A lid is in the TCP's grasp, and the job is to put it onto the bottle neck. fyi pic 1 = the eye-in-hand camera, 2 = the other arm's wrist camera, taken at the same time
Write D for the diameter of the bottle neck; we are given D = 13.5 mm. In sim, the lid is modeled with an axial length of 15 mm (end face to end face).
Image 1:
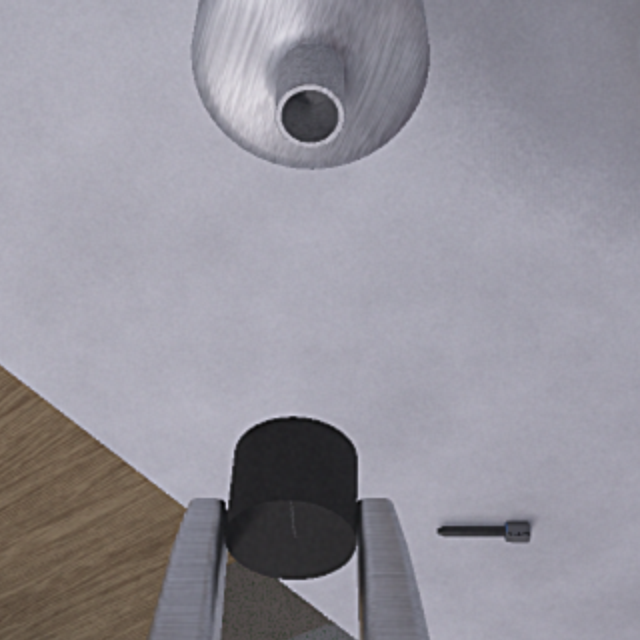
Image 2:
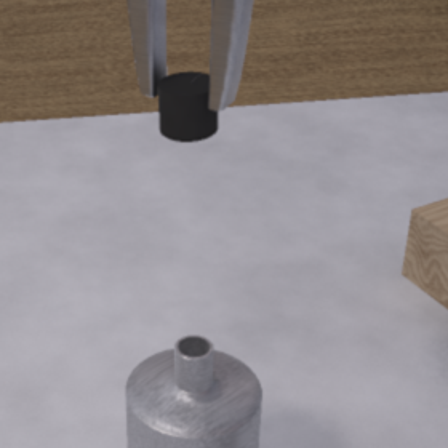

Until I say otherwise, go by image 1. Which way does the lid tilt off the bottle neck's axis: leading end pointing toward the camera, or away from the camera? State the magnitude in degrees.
0°
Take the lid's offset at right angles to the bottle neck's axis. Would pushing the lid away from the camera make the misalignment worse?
Yes
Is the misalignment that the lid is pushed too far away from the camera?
Yes
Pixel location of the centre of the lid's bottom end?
[296, 457]
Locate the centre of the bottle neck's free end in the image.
[310, 116]
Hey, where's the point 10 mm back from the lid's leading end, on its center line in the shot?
[292, 514]
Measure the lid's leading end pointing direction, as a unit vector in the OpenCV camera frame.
[0.04, -0.76, 0.65]
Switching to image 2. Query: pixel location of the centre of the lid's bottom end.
[188, 129]
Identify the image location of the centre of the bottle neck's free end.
[194, 346]
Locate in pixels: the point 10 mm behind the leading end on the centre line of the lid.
[188, 98]
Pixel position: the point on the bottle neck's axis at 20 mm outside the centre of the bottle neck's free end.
[194, 300]
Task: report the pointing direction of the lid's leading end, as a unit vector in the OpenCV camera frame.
[0.09, 0.84, 0.54]
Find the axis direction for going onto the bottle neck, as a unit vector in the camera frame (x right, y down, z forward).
[0.05, 0.83, 0.55]
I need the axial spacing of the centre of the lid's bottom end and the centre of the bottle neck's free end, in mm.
84.2 mm
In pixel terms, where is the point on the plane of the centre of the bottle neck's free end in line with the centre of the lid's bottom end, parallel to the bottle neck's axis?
[186, 350]
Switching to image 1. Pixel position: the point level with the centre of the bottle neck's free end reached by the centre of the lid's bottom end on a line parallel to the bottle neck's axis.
[302, 131]
